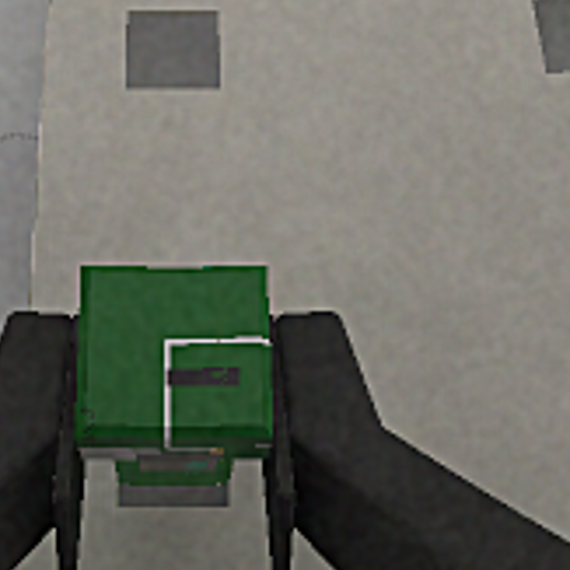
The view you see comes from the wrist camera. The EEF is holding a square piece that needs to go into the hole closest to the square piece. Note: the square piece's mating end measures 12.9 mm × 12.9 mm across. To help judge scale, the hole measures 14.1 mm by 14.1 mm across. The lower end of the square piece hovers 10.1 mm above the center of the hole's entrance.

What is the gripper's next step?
It's lined up and straight, so push it straight in.
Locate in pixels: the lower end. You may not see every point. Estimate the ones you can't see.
(173, 438)
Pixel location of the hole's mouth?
(172, 456)
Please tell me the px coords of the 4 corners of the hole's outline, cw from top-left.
(117, 406), (227, 406), (229, 506), (115, 506)
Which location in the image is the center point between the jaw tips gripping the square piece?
(174, 364)
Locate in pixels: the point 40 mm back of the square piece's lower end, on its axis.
(174, 355)
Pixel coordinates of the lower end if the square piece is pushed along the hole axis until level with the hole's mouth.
(173, 454)
